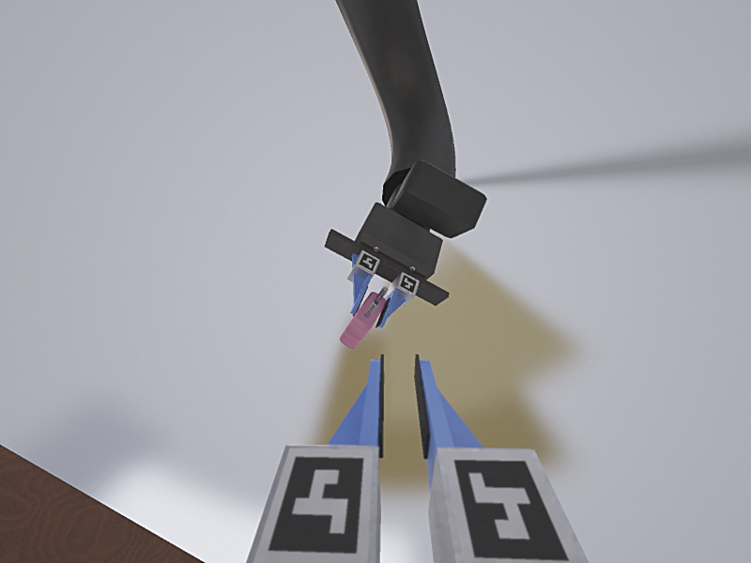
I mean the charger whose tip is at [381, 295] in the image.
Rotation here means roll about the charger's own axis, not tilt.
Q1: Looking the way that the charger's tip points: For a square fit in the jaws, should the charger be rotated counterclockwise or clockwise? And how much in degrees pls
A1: clockwise, 11°
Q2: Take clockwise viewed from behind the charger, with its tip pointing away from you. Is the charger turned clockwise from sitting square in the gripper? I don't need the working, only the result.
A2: no
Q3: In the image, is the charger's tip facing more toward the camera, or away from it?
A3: toward
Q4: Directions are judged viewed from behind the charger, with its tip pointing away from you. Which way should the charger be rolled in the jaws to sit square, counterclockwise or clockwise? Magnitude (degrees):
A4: clockwise, 11°
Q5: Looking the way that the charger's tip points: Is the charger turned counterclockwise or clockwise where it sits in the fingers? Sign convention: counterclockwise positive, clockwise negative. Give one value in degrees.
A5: 11
